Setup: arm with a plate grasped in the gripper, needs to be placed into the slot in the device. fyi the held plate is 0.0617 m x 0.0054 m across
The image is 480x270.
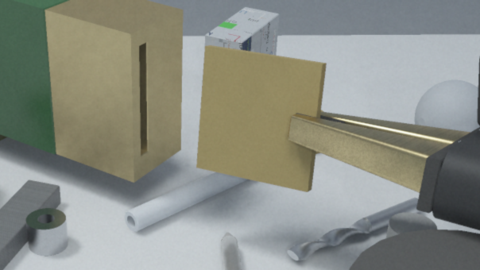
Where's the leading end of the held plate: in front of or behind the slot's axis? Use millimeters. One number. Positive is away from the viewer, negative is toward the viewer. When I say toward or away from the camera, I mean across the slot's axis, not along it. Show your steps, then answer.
Leading end at x=202, y=107, slot at x=143, y=101
Gap along the axis ≈ 36.3 mm
Pushed straight in, it lands at x=143, y=89
Its miss has a component of 3.4 px toward the viewer
Scale that way ≈ 1.05 px/mm
Offset = 3.4 / 1.05 = 3.2 mm
Final answer: -3.2

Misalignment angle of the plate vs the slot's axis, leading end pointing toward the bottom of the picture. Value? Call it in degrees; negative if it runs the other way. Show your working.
Leading end at x=202, y=107
30 mm back along its center line: x=256, y=117
If it were straight, that would be at x=254, y=123
The difference has a component of 6.4 px toward the top of the picture
At about 2.06 px/mm, that's 6.4 / 2.06 = 3.1 mm
Its tail end leans asin(3.1 / 30) = 6° that way, so its leading end points toward the bottom of the picture
Final answer: 6

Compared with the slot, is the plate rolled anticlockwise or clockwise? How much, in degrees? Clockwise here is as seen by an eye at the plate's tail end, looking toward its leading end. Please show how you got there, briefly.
Across its leading end, its midline runs from x=198, y=166 to x=207, y=45
Matched to the slot, that would run from x=205, y=162 to x=199, y=48
So it's rolled about 14° clockwise
Final answer: 14° clockwise
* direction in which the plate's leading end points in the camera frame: [-0.89, -0.22, 0.40]
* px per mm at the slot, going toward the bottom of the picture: 1.9
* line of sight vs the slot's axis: 58°
